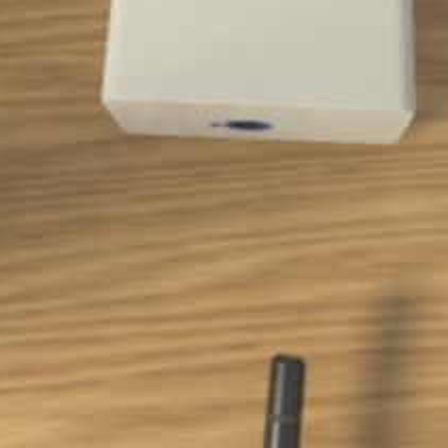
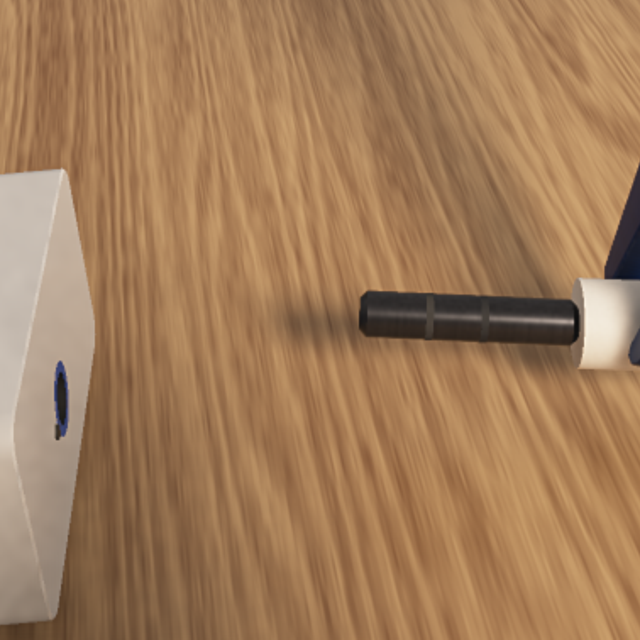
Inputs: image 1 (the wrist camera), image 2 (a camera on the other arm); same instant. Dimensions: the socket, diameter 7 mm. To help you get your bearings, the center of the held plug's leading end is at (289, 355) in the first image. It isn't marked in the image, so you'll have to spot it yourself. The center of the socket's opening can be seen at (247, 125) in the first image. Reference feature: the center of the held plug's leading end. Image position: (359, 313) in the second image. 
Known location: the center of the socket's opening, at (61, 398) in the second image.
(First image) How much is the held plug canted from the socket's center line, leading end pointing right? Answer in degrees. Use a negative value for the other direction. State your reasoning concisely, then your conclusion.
Leading end at (289, 355)
10 mm back along its center line: (283, 418)
If it were straight, that would be at (287, 419)
The difference has a component of 3.8 px left
At about 5.86 px/mm, that's 3.8 / 5.86 = 0.6 mm
Its back end leans asin(0.6 / 10) = 3° that way, so its leading end points right
Final answer: 3
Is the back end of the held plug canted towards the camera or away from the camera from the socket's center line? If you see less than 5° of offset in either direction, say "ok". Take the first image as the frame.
away
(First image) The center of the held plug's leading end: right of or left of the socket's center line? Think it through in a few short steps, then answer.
Leading end at (289, 355), socket at (247, 125)
Gap along the axis ≈ 40.6 mm
Pushed straight in, it lands at (293, 124)
Its miss has a component of 46.2 px right
Scale that way ≈ 5.17 px/mm
Offset = 46.2 / 5.17 = 8.9 mm
Final answer: right
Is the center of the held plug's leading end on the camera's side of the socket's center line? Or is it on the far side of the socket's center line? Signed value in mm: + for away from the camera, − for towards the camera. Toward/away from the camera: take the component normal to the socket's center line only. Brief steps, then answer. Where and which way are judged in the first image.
The first image: leading end at (289, 355), socket at (247, 125)
The second image: leading end at (359, 313), socket at (61, 398)
Let g be the gap along the axis, d the offset away from the first image's camera, and s the offset to the right in the first image
s ≈ 8.9 mm
In the first image it looks 39.2 mm out along the axis: 0.98 g + 0.2 d - 0.01 s = 39.2
In the second image it looks -7.7 mm across the axis (down is positive): 0.76 d - 0.65 s = -7.7
Solving: g = 40.6 mm, d = -2.5 mm
Final answer: -2.5
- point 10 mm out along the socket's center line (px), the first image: (245, 177)
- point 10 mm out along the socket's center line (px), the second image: (136, 391)
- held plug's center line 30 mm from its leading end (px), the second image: (577, 322)
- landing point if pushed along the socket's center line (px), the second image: (66, 340)
